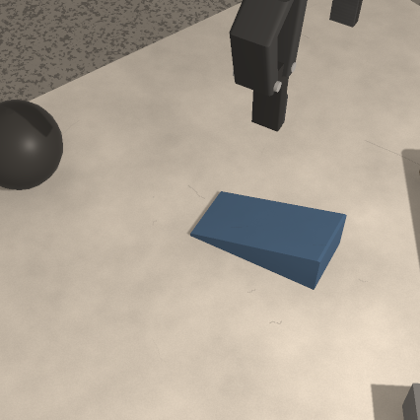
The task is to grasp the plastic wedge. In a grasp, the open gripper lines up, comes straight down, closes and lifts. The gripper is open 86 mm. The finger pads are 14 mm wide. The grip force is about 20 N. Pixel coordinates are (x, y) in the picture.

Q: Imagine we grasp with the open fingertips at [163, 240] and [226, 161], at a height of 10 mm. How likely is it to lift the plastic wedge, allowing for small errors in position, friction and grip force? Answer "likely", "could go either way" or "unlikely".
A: unlikely
